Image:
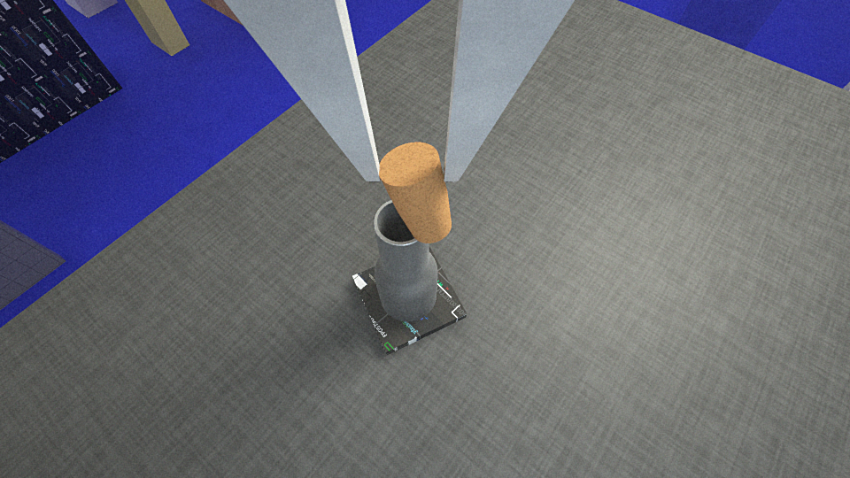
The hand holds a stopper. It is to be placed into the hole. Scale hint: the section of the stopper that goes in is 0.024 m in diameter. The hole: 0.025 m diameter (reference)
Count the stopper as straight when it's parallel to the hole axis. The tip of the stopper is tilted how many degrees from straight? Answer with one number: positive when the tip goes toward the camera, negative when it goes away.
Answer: +9°
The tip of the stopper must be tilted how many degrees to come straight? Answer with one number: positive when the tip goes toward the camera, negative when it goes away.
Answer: -9°
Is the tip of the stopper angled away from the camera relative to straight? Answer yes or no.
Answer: no
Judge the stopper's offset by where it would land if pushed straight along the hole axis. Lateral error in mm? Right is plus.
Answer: 15 mm
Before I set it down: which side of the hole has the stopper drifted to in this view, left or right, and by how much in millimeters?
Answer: Right, 15 millimeters
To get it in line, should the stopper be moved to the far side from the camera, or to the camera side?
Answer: To the far side from the camera, 10 mm.
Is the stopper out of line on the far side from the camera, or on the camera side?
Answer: On the camera side, 10 mm.
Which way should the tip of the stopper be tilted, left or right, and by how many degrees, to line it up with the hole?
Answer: Left, 14 degrees
